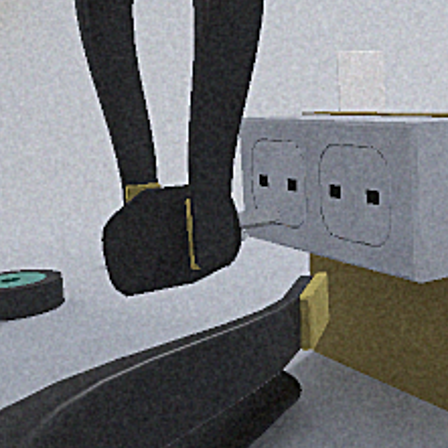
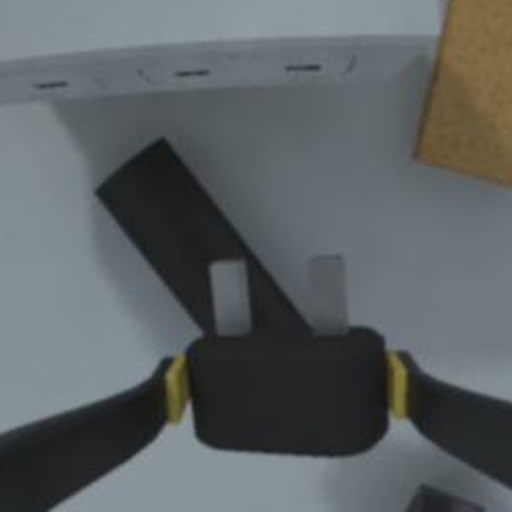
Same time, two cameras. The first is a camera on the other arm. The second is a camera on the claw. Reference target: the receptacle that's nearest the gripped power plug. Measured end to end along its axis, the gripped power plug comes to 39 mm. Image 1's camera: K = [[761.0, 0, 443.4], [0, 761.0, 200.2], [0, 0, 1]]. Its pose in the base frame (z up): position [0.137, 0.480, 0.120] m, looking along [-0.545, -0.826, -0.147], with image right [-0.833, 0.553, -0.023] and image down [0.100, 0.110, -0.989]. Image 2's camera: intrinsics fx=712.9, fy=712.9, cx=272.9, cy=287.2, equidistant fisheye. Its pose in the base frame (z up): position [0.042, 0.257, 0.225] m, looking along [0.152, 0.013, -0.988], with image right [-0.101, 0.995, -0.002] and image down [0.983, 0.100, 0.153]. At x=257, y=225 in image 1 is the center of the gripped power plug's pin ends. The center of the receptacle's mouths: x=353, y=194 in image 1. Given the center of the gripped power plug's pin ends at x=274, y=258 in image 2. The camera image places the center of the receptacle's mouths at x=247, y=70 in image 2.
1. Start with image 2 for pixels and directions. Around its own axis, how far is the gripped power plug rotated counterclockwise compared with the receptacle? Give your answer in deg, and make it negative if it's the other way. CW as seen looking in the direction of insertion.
22.3
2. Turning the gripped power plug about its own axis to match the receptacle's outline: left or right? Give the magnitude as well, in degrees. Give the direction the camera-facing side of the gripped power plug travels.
22.3° right
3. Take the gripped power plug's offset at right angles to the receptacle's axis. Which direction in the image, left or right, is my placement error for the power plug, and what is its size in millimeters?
Right, 3.9 mm
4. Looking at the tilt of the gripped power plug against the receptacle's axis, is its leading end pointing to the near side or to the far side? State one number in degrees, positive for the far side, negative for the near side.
0.2
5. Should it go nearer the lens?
Yes
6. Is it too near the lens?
No
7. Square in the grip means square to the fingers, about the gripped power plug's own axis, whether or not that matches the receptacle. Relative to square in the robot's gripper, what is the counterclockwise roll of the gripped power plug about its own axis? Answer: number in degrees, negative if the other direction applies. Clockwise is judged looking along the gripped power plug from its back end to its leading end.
21.8
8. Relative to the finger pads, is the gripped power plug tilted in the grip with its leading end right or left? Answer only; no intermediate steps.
Left
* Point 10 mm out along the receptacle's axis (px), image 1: x=328, y=197
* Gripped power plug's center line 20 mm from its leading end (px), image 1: x=196, y=235
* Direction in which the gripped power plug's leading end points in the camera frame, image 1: [0.71, -0.12, 0.69]
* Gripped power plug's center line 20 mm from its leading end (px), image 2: x=283, y=352
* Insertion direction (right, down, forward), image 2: [-0.04, -0.99, -0.15]
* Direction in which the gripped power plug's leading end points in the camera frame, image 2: [-0.09, -0.98, -0.15]
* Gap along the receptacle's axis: 38.2 mm
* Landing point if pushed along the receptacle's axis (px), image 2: x=267, y=73
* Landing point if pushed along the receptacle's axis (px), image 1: x=360, y=210
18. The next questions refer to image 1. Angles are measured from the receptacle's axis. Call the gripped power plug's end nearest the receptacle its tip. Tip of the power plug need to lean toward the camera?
Yes
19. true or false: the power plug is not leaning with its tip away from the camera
false
